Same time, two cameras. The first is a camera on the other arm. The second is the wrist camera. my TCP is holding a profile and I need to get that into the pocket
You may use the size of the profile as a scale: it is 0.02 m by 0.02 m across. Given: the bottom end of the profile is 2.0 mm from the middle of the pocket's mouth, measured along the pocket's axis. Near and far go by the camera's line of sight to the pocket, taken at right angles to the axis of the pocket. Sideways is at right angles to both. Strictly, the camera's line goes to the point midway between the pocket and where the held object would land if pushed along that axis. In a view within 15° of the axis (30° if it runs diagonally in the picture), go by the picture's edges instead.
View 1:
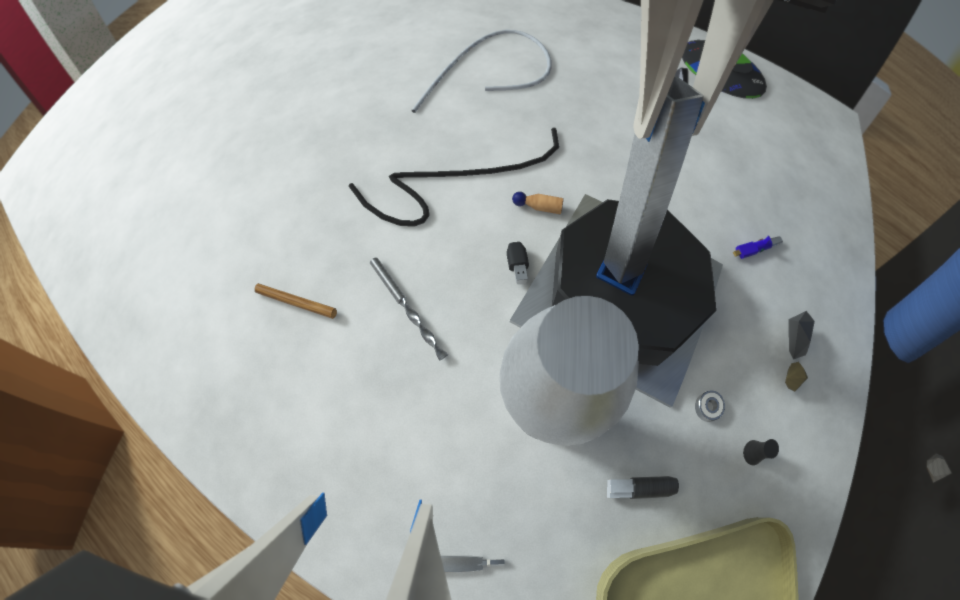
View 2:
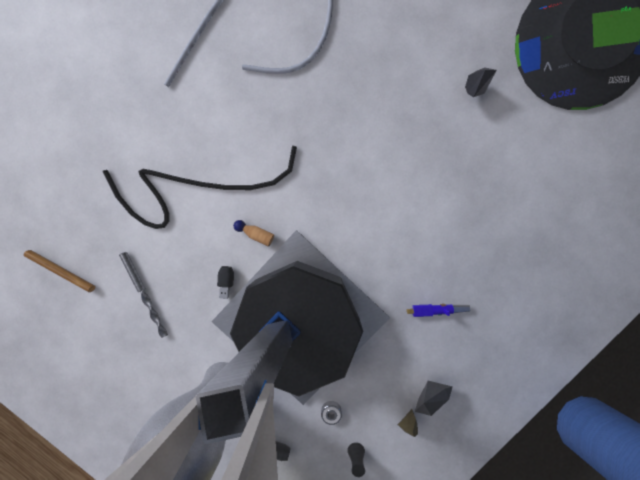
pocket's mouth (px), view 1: (623, 268)
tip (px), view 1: (623, 267)
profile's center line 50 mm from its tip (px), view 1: (640, 212)
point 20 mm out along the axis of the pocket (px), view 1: (631, 253)
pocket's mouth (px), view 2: (279, 332)
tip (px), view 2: (279, 333)
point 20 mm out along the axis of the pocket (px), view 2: (275, 343)
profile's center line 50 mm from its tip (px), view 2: (266, 352)
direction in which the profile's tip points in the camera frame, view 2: [0.03, 0.08, 1.00]
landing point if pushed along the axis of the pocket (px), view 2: (279, 332)
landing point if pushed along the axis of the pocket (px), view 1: (622, 268)
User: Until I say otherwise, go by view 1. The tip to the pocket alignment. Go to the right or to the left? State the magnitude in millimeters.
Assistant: right, 0.1 mm
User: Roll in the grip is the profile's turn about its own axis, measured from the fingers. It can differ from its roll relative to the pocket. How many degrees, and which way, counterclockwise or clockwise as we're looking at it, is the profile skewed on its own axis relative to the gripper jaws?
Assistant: 12 degrees counterclockwise
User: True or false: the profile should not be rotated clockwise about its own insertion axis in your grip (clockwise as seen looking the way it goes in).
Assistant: False
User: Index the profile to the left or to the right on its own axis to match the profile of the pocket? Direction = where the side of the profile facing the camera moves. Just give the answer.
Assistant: right
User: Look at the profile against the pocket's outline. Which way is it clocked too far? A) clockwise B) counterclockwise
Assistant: A
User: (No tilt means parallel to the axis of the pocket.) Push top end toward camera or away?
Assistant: toward
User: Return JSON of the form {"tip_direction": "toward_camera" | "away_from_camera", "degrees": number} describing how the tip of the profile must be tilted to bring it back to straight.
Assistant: {"tip_direction": "away_from_camera", "degrees": 7}
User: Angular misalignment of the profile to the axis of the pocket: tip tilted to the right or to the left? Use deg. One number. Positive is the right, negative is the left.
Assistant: 6
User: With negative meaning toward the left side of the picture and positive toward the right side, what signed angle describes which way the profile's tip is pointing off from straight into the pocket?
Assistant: +6°
